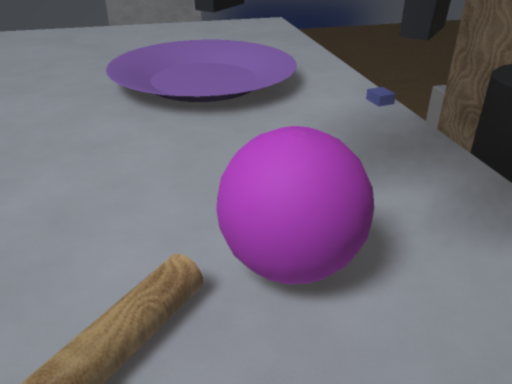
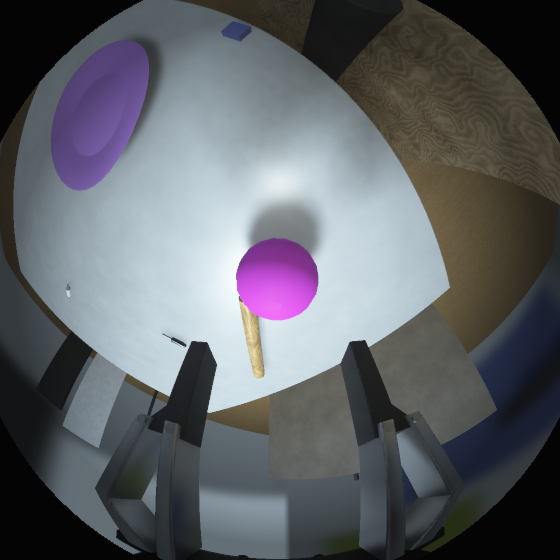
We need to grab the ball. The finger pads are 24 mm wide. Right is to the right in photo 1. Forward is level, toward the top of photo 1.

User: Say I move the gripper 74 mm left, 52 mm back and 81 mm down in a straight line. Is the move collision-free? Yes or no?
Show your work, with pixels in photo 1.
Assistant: Path of the gripper's tip: [311, 17] to [119, 266]
Height above the table: 122 mm to 40 mm
Nothing is in the way.
Answer: Yes
